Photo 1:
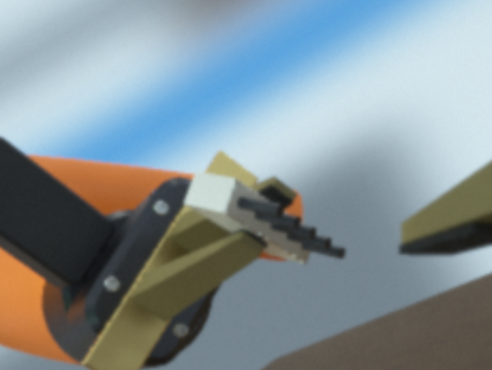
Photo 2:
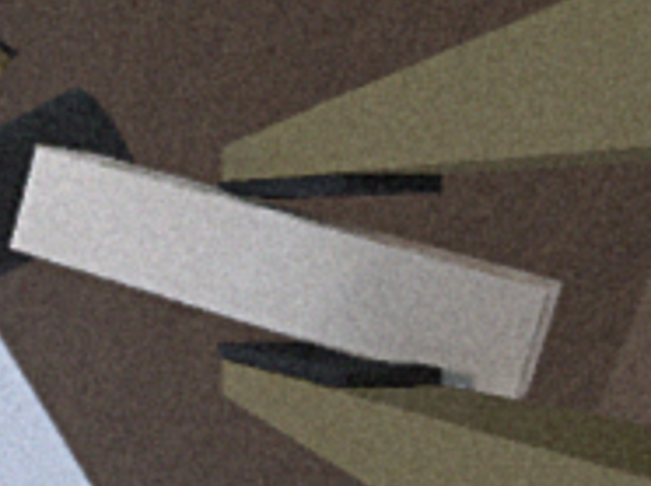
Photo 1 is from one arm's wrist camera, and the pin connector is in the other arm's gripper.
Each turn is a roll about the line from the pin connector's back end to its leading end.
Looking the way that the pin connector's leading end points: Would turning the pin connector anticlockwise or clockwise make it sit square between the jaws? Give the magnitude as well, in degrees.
anticlockwise, 16°
